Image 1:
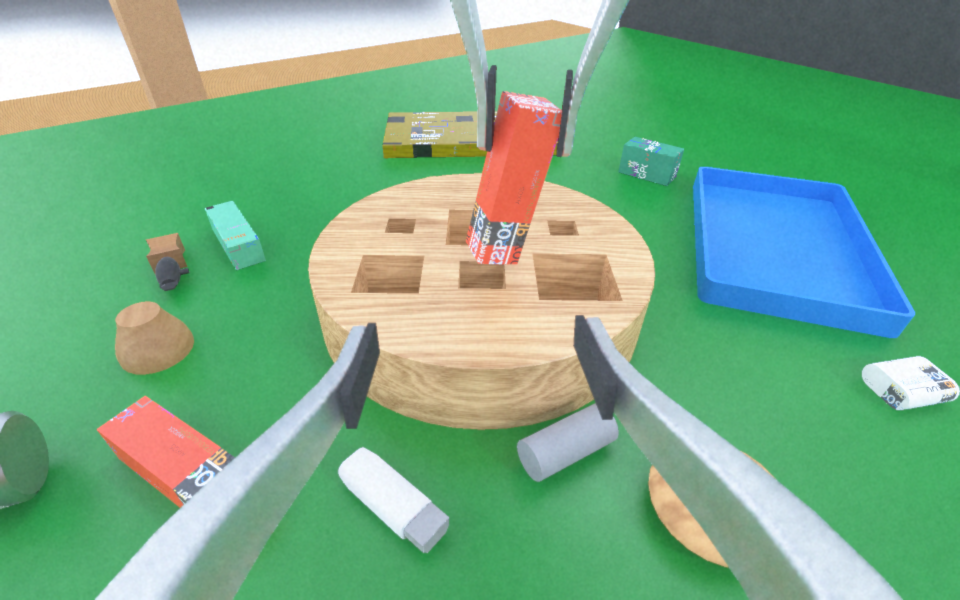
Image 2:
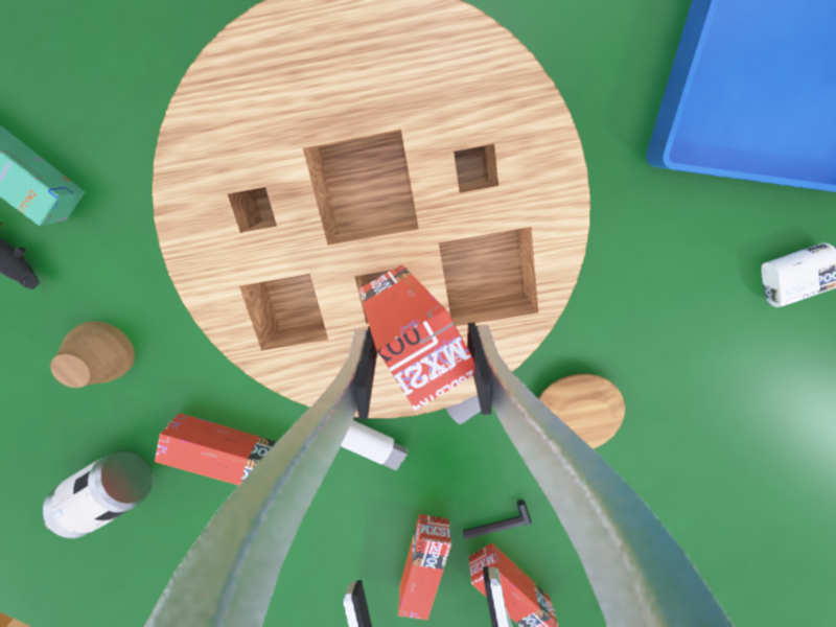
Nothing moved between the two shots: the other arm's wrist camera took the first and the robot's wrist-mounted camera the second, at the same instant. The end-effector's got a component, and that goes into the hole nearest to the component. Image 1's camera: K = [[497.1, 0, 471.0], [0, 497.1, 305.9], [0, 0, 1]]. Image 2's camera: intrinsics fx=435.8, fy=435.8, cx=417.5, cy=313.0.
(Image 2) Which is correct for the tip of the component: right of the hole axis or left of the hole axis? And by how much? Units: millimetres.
Right, 2.8 mm
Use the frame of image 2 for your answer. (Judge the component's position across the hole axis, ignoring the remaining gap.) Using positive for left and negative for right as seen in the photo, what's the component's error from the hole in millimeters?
-2.8 mm
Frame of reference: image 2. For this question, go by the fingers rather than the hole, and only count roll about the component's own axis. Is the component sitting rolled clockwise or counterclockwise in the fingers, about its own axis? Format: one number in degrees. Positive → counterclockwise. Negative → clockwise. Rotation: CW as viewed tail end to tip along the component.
27
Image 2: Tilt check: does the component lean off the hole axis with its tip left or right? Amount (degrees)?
Left, 10°
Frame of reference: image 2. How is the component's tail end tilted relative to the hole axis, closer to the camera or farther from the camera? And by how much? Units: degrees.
Closer, 8°
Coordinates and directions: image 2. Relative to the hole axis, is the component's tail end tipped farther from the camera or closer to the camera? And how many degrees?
Closer, 8°
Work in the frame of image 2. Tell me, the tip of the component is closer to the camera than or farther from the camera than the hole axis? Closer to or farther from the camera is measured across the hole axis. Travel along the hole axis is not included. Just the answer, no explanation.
Closer
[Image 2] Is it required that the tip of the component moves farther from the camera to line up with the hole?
Yes
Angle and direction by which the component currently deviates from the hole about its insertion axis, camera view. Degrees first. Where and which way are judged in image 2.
18° counterclockwise
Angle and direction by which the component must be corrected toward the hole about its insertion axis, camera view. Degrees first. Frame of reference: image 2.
18° clockwise
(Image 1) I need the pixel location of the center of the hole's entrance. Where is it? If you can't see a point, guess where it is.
(482, 274)
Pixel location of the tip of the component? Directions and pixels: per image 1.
(491, 253)
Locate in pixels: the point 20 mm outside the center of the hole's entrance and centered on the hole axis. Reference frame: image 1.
(482, 239)
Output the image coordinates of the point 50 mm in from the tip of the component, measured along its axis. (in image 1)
(519, 152)
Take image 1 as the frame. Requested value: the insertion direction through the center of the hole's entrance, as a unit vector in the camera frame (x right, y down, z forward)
[-0.01, 0.77, 0.64]
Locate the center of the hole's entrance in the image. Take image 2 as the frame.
(385, 296)
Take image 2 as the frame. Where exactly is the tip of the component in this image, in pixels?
(392, 297)
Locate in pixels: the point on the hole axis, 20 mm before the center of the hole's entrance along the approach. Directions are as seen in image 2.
(382, 313)
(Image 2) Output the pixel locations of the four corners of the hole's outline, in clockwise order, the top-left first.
(354, 276), (406, 267), (416, 316), (366, 324)
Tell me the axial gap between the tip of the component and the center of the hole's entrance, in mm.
10.7 mm
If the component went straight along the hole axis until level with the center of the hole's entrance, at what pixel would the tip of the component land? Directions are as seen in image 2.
(393, 289)
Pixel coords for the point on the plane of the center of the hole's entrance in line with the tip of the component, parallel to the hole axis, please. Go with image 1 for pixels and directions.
(490, 271)
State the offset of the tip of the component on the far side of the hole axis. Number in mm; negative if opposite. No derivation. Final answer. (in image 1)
2.9
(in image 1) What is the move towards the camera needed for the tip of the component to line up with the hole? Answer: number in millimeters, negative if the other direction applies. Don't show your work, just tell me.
2.9
